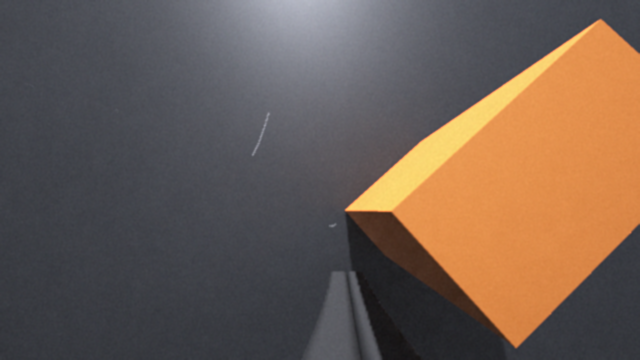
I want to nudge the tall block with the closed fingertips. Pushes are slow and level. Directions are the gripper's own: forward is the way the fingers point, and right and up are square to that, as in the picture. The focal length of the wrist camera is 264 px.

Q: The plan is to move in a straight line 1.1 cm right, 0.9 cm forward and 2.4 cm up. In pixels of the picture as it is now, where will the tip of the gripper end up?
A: (372, 221)

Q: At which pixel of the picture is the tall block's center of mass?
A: (443, 190)

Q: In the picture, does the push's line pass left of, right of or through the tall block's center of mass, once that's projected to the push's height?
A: Left of it

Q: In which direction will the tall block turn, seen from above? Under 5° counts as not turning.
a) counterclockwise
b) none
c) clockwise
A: c
